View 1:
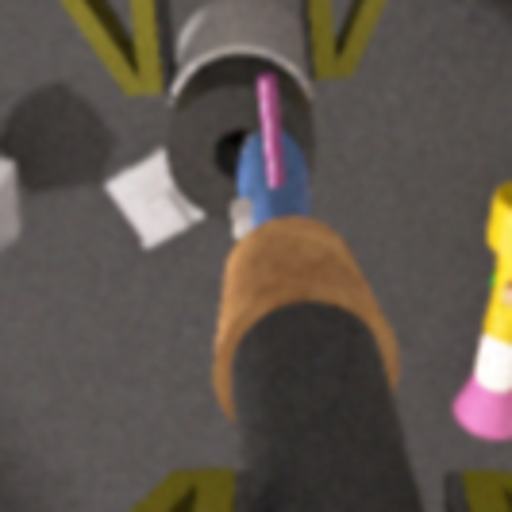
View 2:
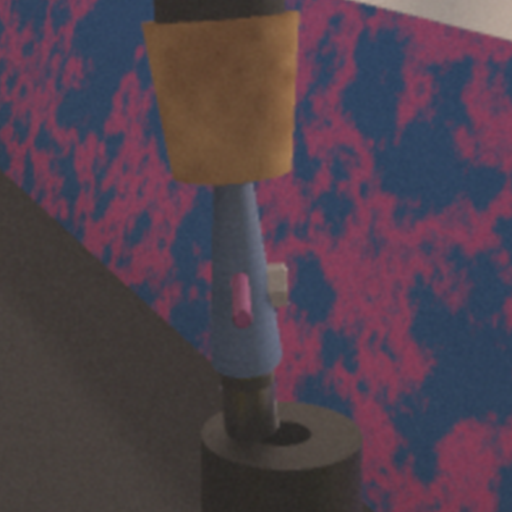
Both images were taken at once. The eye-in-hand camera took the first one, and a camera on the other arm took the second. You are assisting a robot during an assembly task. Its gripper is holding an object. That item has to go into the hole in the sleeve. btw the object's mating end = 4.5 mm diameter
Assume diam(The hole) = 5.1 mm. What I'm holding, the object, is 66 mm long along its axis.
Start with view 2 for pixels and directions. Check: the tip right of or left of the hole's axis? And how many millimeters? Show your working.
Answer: Tip at [251, 430], hole at [281, 433]
Gap along the axis ≈ 0.5 mm
Pushed straight in, it lands at [251, 435]
Its miss has a component of 30.1 px left
Scale that way ≈ 11.82 px/mm
Offset = 30.1 / 11.82 = 2.5 mm
So: 2.5 mm left

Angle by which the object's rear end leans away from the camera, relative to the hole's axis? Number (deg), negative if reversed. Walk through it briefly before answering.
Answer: If it were straight, the object would be seen about 67° from end-on
It's seen about 66° from end-on
Its rear end leans 67 - 66 = 1° towards the camera, so its tip points away from the camera
So: -1

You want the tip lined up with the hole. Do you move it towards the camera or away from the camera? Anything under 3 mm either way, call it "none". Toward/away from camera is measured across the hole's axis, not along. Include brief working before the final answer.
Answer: View 2: tip at [251, 430], hole at [281, 433]
View 1: tip at [268, 149], hole at [240, 155]
Let g be the gap along the axis, d the offset away from view 2's camera, and s the offset to the right in view 2
s ≈ -2.5 mm
In view 2 it looks 0.2 mm out along the axis: 0.92 g + 0.4 d + 0.01 s = 0.2
In view 1 it looks -0.6 mm out along the axis: 0.45 g + 0.89 d + 0.07 s = -0.6
Solving: g = 0.6 mm, d = -0.8 mm
So: none
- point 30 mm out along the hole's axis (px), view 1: [234, 347]
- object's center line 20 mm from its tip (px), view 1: [287, 261]
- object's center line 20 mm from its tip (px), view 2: [233, 196]
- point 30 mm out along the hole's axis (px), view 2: [283, 79]
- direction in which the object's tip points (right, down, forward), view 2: [0.08, 0.99, 0.10]
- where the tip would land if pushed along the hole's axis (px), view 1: [268, 147]

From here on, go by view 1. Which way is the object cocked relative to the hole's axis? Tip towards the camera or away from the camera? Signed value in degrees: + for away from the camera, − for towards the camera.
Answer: +1
